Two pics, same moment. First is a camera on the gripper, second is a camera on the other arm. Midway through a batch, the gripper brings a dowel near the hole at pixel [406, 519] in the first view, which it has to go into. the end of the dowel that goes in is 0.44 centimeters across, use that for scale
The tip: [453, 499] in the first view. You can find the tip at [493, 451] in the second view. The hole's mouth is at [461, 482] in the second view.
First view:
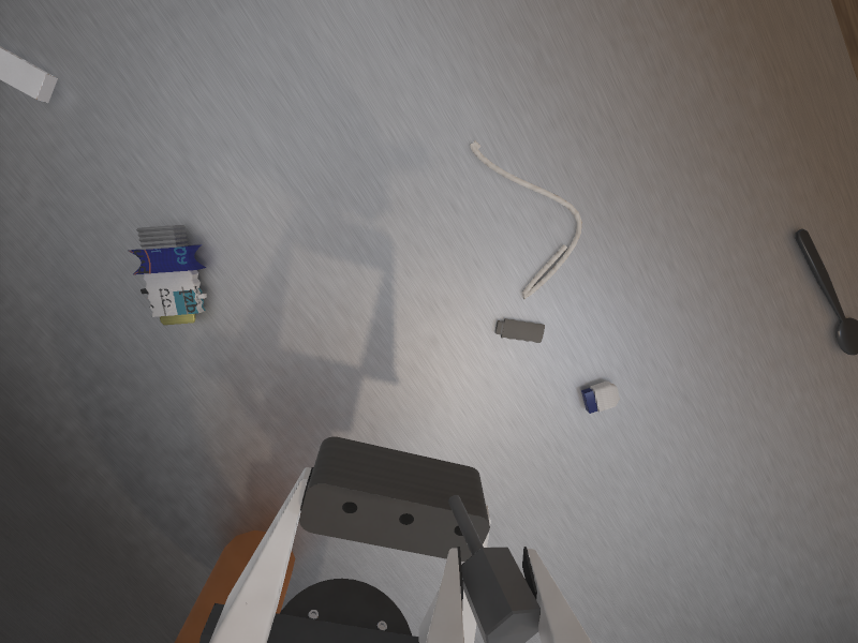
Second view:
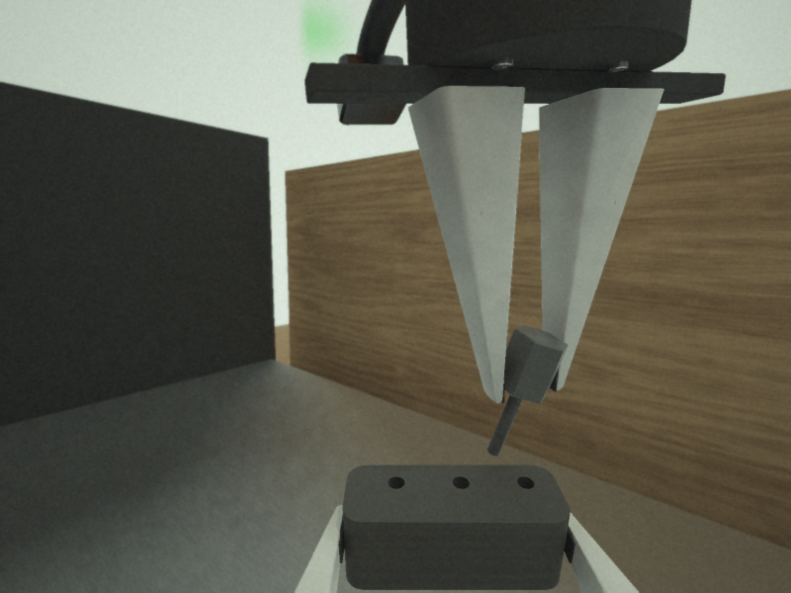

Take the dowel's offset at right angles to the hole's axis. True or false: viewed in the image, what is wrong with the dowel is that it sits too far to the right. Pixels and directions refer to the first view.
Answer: True

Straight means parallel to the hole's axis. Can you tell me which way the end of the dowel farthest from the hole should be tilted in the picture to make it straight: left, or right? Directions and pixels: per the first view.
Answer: Left

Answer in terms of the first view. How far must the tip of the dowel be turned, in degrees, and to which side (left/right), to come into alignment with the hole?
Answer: 15.7 degrees, right

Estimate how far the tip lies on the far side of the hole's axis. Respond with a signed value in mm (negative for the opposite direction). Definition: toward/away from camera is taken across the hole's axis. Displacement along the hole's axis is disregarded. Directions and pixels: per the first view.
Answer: -8.7

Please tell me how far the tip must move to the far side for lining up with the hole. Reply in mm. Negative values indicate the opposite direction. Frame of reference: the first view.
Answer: 8.7

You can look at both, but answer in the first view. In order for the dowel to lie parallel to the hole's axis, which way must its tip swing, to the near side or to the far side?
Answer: far side

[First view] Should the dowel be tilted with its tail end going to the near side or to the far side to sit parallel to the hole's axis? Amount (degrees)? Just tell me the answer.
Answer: near side, 4.3 degrees
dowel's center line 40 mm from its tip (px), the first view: [505, 612]
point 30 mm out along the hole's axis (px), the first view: [404, 599]
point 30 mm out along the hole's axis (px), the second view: [465, 400]
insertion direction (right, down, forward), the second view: [0.00, 0.95, 0.30]
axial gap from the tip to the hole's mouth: 0.8 mm
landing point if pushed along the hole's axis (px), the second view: [492, 453]
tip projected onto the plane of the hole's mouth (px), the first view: [453, 498]

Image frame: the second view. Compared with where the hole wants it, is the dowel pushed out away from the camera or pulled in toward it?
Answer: Pushed out

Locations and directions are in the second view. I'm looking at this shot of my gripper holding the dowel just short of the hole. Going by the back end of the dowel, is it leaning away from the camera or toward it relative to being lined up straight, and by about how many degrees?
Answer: Away from the camera, 5.1°

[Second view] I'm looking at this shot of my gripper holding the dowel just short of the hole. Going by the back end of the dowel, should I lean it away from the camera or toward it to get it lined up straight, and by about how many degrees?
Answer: Toward the camera, 5.1°

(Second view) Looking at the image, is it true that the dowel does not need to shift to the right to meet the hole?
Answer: Yes

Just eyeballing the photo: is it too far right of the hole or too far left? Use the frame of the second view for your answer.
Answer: It's too far right.
